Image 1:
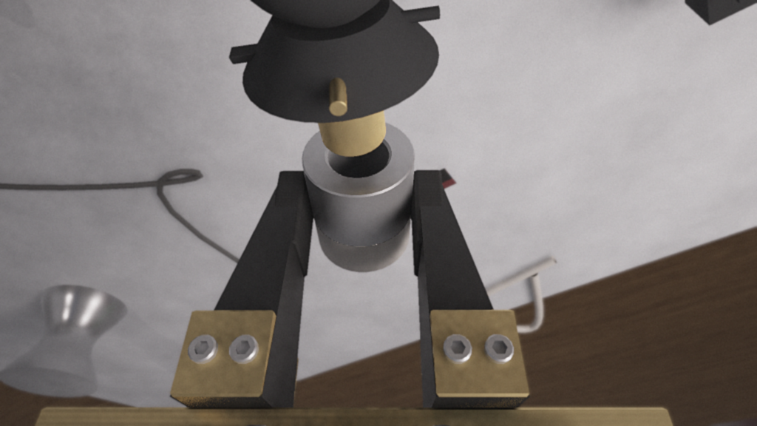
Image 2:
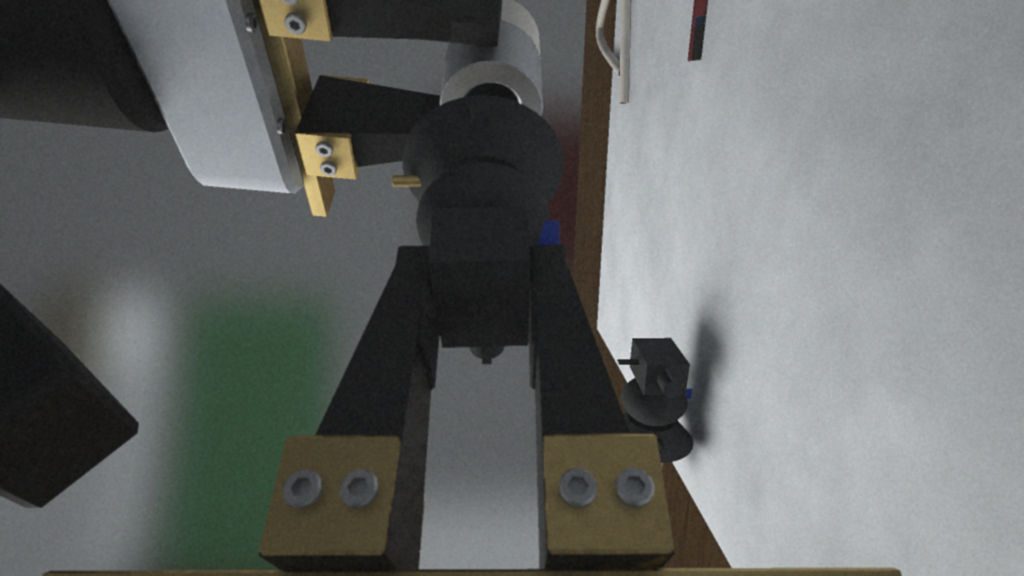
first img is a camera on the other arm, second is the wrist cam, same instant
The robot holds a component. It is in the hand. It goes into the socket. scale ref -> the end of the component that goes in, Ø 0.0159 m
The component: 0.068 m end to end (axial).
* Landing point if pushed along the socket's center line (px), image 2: [484, 106]
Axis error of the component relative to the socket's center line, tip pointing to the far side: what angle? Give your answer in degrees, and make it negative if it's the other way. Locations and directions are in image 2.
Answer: 5
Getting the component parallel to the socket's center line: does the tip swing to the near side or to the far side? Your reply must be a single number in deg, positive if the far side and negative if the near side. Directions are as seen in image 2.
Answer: -5
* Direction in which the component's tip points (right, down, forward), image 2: [-0.03, -0.74, 0.67]
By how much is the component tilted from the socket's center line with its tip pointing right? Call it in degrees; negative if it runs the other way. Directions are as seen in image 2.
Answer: -1
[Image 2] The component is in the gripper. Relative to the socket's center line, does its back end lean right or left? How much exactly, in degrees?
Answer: 1° right
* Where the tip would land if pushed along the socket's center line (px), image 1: [356, 159]
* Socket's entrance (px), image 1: [358, 153]
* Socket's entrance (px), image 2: [491, 108]
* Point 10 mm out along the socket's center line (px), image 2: [490, 130]
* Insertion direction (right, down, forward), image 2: [0.00, -0.80, 0.60]
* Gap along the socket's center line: 8 mm
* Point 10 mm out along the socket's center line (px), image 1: [356, 124]
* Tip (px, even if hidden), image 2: [483, 124]
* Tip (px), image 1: [354, 135]
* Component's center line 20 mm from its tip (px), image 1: [340, 62]
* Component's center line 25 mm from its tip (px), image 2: [483, 179]
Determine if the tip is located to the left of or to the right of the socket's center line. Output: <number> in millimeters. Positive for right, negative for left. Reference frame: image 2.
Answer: -2
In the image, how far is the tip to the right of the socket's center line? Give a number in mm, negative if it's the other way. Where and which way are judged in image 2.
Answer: -2
